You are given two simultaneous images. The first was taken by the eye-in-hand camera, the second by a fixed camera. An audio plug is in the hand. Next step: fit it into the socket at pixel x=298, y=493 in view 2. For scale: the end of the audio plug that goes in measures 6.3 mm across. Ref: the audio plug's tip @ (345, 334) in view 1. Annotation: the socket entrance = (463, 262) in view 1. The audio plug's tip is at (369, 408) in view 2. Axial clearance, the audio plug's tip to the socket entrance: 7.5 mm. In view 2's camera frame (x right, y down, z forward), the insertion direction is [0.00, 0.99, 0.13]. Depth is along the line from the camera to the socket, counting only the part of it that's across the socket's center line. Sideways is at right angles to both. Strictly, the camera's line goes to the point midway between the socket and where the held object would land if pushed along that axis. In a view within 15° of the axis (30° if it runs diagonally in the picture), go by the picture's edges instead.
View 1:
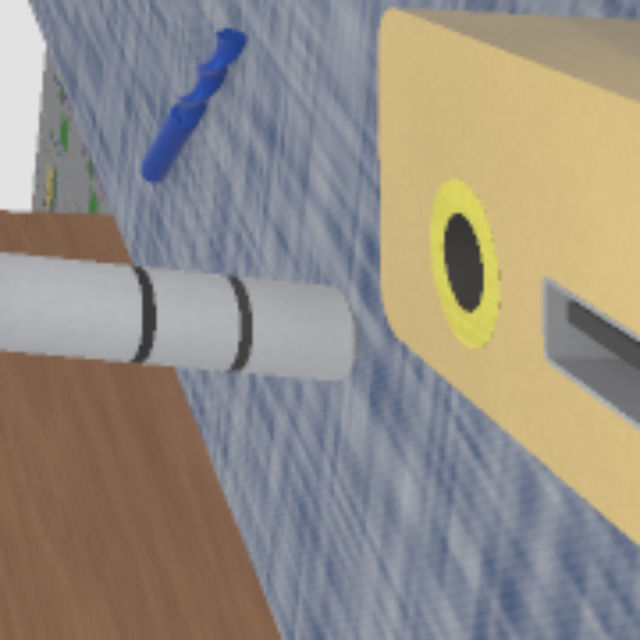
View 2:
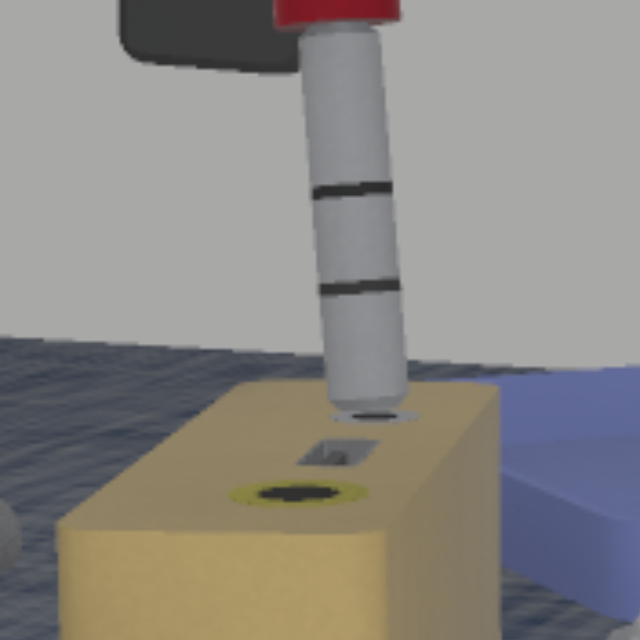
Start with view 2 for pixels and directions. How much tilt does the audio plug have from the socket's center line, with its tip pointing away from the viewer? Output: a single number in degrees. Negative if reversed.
-7

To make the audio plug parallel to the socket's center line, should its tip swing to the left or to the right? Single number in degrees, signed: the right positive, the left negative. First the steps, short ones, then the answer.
Tip at (369, 408)
30 mm back along its center line: (338, 24)
If it were straight, that would be at (364, 22)
The difference has a component of 26.0 px to the left
At about 13.03 px/mm, that's 26.0 / 13.03 = 2.0 mm
Its rear end leans asin(2.0 / 30) = 4° that way, so its tip points to the right
Final answer: -4

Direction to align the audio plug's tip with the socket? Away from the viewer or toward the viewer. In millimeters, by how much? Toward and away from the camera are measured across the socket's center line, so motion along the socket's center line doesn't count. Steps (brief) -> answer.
View 2: tip at (369, 408), socket at (298, 493)
View 1: tip at (345, 334), socket at (463, 262)
Let g be the gap along the axis, d the offset away from view 2's camera, and s the offset to the right in view 2
s ≈ 5.6 mm
In view 2 it looks 6.5 mm out along the axis: 0.98 g + 0.19 d = 6.5
In view 1 it looks 9.1 mm out along the axis: 0.91 g - 0.4 d + 0.03 s = 9.1
Solving: g = 7.6 mm, d = -5.0 mm
Final answer: 5.0 mm away

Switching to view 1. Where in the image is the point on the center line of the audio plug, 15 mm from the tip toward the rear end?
(158, 316)

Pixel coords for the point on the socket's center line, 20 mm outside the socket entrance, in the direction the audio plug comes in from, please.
(199, 252)

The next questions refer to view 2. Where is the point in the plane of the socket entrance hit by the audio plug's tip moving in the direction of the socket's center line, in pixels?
(370, 504)

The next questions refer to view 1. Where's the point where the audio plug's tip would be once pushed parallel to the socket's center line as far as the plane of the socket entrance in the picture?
(442, 337)

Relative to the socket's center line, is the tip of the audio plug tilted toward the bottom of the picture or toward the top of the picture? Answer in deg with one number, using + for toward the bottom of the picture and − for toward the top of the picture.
3
